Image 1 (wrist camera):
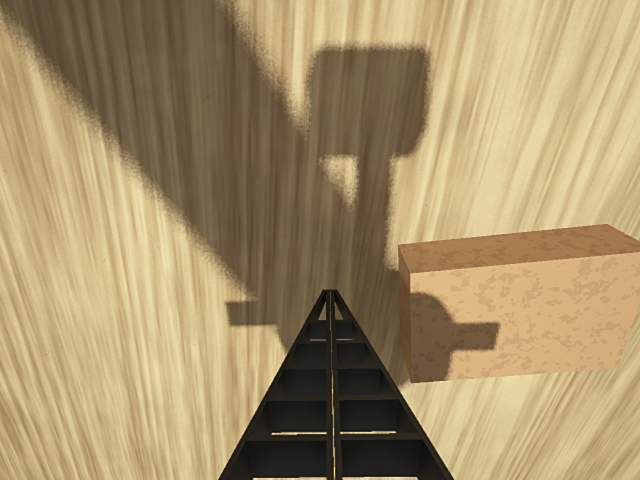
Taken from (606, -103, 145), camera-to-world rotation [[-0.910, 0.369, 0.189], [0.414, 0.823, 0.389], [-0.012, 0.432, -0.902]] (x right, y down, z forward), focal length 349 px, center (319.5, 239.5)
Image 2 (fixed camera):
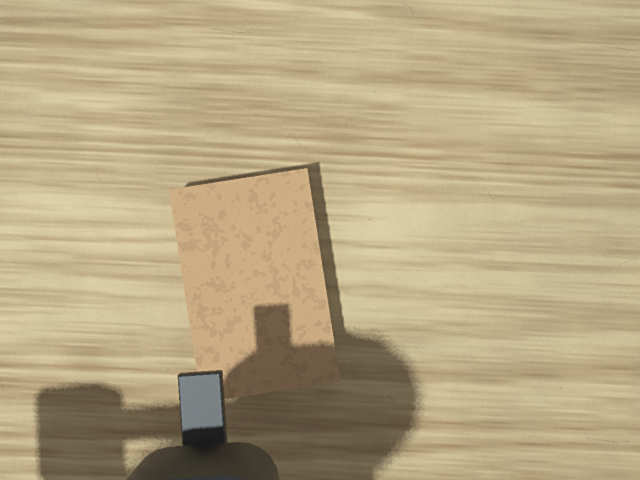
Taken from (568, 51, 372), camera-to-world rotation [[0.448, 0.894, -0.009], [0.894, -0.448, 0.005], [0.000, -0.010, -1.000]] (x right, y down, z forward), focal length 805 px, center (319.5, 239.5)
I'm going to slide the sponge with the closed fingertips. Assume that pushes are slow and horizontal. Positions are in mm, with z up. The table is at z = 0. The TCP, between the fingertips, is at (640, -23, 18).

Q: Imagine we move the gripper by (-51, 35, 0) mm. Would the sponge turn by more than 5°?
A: No

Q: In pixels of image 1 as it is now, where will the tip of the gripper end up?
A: (466, 314)
